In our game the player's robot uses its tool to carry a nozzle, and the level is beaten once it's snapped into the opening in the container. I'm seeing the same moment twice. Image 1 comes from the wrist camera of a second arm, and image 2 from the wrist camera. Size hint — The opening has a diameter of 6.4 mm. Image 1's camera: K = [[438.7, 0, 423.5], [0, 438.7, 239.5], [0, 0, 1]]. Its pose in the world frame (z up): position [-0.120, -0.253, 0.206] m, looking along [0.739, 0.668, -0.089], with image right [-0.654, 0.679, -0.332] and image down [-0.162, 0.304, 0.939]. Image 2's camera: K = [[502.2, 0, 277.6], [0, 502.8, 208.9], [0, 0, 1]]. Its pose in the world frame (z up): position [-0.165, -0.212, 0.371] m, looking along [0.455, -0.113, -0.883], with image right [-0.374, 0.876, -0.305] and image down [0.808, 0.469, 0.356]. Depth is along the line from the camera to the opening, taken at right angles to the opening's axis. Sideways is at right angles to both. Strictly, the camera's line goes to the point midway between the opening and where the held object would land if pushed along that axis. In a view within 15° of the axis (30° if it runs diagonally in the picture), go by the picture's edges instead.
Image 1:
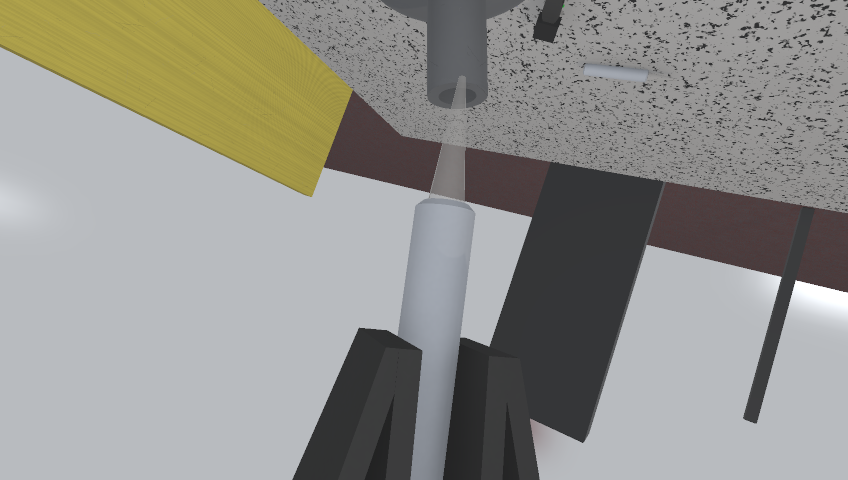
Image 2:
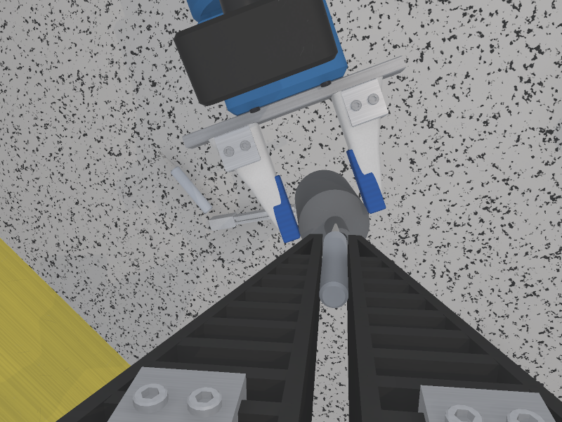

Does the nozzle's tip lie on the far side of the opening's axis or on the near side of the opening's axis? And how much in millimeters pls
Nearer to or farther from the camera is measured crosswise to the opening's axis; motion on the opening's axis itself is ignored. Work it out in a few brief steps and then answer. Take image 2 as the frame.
Image 2: tip at (335, 224), opening at (340, 239)
Image 1: tip at (462, 77), opening at (457, 96)
Let g be the gap along the axis, d the offset away from image 2's camera, and s the offset to the right in image 2
s ≈ 0.6 mm
In image 2 it looks -6.6 mm out along the axis: 0.32 g + 0.95 d = -6.6
In image 1 it looks -2.8 mm out along the axis: 0.91 g + 0.42 d + 0.01 s = -2.8
Solving: g = 0.1 mm, d = -7.0 mm
Answer: near side, 7.0 mm

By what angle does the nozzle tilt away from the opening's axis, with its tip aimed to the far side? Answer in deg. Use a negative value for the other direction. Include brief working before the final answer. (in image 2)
Tip at (335, 224)
50 mm back along its center line: (334, 273)
If it were straight, that would be at (352, 264)
The difference has a component of 1.9 px to the far side
At about 2.81 px/mm, that's 1.9 / 2.81 = 0.7 mm
Its rear end leans asin(0.7 / 50) = 1° that way, so its tip points to the near side
Answer: -1
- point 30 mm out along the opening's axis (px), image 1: (459, 274)
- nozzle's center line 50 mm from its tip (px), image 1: (418, 413)
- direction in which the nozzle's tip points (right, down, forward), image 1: [0.13, -0.99, 0.10]
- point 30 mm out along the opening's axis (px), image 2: (349, 263)
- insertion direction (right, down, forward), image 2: [0.00, -0.24, 0.97]
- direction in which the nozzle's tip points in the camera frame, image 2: [0.12, -0.30, 0.95]
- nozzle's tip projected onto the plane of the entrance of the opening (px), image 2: (335, 224)
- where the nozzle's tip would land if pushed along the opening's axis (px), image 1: (462, 75)
